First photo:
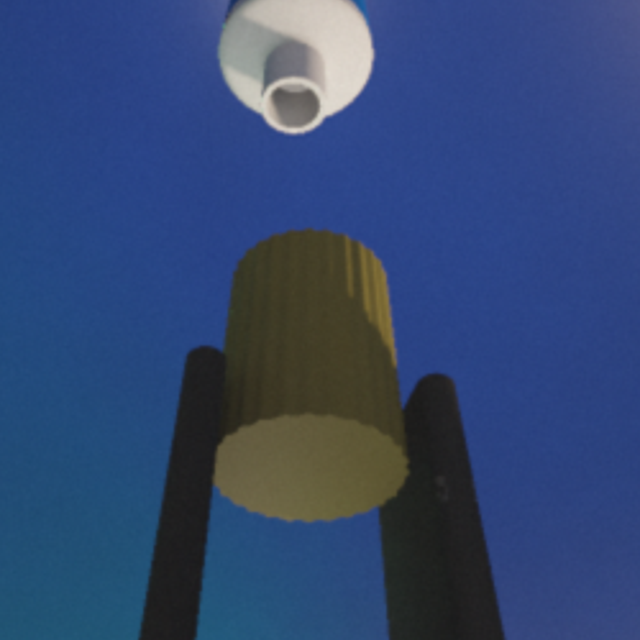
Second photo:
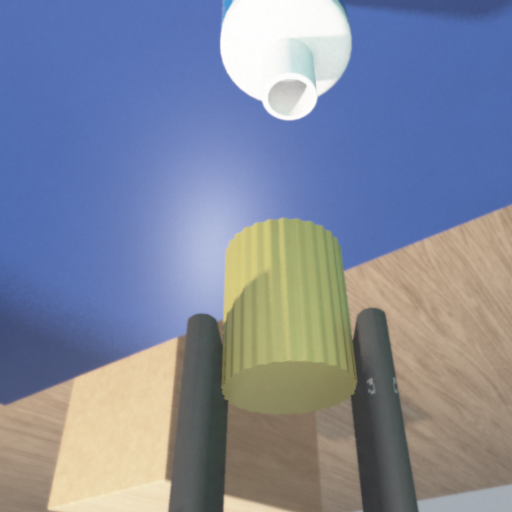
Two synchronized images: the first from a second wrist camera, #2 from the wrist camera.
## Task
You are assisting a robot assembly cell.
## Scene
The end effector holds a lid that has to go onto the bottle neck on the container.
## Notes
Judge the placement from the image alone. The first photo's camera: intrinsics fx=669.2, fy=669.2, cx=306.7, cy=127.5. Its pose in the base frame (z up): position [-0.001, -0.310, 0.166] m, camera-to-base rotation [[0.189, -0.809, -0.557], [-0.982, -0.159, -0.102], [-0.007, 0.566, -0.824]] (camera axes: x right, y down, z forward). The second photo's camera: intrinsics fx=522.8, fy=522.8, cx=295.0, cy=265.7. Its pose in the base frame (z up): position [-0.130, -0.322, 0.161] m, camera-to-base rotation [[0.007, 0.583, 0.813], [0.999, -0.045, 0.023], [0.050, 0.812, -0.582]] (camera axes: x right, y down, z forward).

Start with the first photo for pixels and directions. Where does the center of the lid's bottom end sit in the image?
(309, 285)
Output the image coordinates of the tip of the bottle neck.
(293, 106)
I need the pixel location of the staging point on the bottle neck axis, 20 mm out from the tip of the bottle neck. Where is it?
(290, 179)
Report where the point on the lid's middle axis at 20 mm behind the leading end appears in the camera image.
(308, 441)
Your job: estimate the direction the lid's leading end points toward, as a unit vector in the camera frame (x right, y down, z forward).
[0.01, -0.57, 0.82]
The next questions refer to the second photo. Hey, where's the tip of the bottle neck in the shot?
(289, 98)
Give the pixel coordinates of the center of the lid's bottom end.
(283, 255)
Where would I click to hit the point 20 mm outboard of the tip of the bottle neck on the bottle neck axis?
(294, 165)
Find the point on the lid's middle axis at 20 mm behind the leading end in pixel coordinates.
(288, 370)
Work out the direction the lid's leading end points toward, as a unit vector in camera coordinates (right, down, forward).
[-0.05, -0.81, 0.58]
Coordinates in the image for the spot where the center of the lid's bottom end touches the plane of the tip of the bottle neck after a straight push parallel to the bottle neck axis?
(276, 100)
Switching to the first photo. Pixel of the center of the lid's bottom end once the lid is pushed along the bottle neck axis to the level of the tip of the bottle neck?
(310, 106)
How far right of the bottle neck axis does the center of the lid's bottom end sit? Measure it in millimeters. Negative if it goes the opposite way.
2.9
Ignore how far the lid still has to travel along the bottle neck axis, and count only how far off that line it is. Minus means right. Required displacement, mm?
2.9 mm
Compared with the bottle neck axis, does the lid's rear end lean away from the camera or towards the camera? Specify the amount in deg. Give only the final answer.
0°
